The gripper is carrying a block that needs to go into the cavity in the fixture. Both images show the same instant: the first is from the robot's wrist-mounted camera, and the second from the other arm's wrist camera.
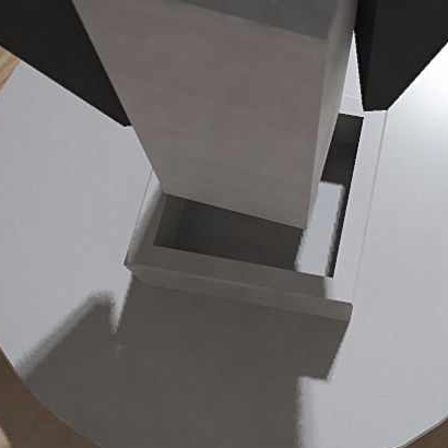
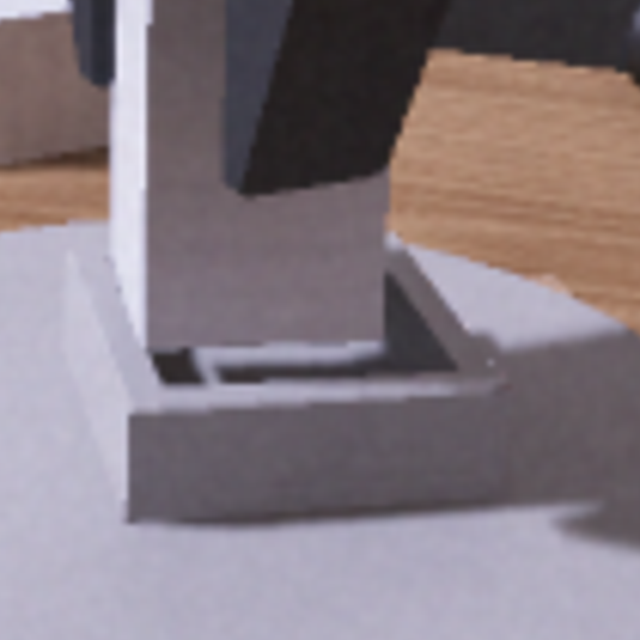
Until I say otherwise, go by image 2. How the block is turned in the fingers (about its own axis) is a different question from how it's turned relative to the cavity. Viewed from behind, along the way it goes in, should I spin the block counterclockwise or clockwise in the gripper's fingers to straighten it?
counterclockwise
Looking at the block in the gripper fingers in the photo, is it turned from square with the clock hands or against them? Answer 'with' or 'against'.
with
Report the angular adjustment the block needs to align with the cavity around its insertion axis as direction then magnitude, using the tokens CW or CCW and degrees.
CCW 3.3
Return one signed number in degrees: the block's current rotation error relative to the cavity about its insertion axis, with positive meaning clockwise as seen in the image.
3.3
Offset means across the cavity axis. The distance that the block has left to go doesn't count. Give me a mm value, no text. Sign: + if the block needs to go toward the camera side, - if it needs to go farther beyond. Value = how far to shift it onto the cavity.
-2.7
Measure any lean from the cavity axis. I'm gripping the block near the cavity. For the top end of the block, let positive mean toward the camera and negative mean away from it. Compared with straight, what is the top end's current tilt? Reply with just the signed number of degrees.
-3.8
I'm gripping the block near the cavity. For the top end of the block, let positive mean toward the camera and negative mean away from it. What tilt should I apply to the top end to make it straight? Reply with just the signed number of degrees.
3.8
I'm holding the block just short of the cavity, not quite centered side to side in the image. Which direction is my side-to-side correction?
Rightward.
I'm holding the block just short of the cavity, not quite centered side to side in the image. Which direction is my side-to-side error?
Leftward.
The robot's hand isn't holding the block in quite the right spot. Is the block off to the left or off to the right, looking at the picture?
It's off to the left.
